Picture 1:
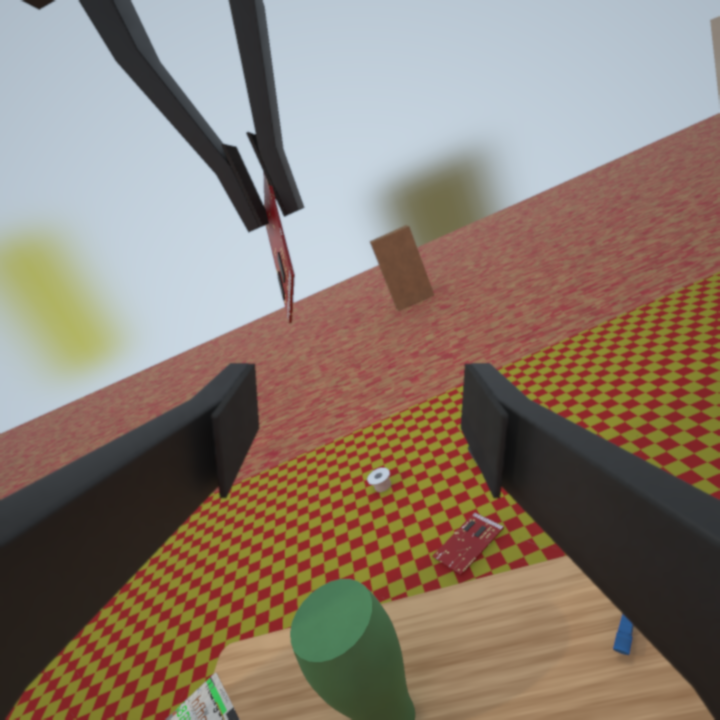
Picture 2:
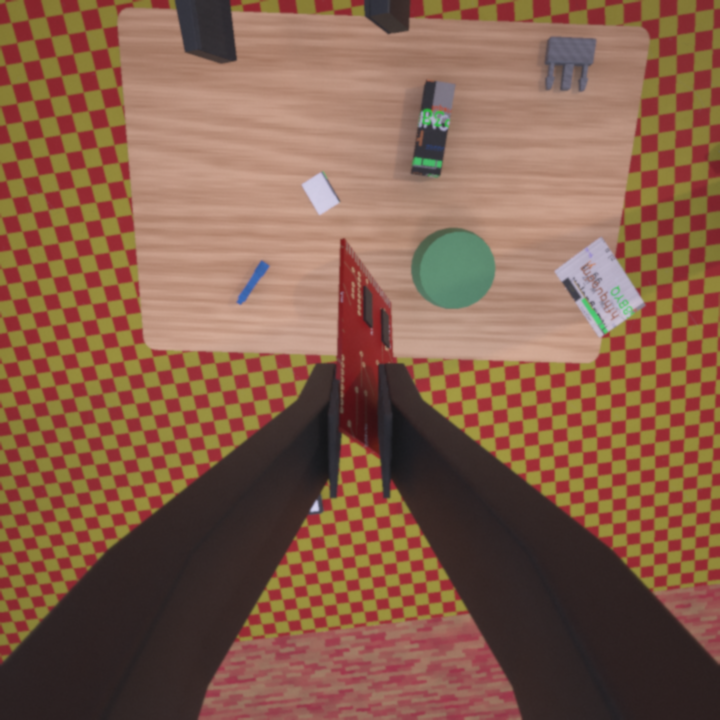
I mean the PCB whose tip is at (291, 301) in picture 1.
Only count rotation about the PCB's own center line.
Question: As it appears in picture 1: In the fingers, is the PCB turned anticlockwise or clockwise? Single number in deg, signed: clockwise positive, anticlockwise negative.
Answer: 26

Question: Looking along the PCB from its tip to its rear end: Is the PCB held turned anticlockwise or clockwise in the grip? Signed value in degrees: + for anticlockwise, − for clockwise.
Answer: -26
